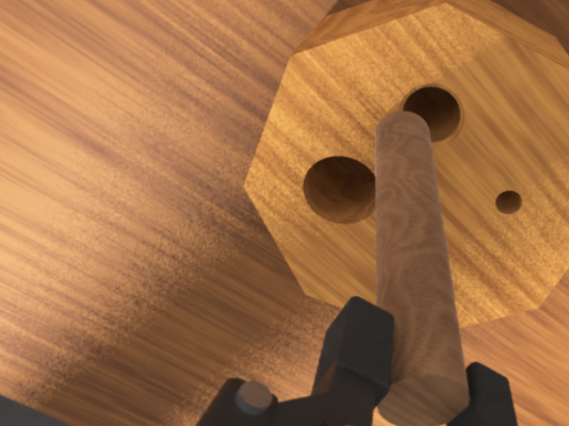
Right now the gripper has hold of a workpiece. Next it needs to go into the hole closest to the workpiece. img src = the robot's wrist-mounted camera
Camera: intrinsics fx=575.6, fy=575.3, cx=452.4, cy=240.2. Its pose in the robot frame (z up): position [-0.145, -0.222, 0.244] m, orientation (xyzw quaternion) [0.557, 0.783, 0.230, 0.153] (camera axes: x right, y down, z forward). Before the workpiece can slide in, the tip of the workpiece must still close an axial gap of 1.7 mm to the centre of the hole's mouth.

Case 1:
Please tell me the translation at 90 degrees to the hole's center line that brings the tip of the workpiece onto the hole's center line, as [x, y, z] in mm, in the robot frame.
[-8.8, 7.2, 0.0]
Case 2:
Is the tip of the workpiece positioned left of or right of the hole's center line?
left
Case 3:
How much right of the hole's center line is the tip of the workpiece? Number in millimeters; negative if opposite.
-8.8
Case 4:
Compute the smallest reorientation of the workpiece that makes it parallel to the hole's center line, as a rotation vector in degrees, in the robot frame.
[8, -6, 0]
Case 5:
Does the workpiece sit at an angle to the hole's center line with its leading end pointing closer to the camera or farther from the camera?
closer
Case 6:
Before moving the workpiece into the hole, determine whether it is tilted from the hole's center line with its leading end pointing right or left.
left
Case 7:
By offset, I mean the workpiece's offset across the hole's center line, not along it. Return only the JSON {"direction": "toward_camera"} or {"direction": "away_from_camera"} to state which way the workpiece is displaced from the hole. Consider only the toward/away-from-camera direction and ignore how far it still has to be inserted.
{"direction": "away_from_camera"}
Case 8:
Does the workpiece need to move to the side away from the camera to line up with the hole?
No
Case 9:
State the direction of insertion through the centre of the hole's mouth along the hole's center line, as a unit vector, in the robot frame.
[0.00, 0.00, -1.00]
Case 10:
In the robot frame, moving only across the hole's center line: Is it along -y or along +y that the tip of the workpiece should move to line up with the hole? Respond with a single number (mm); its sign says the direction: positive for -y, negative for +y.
-7.2
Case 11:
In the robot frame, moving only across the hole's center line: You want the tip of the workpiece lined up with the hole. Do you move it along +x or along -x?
-x
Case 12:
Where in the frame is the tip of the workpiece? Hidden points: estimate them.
(402, 135)
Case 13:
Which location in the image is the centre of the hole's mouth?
(431, 116)
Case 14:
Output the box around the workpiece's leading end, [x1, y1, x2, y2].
[375, 111, 429, 159]
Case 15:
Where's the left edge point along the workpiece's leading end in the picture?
(375, 134)
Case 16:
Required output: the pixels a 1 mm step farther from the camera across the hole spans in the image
2.9
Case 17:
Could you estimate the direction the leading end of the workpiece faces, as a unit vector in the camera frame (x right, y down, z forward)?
[-0.11, -0.65, 0.75]
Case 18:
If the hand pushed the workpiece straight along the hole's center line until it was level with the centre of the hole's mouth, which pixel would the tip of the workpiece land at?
(402, 133)
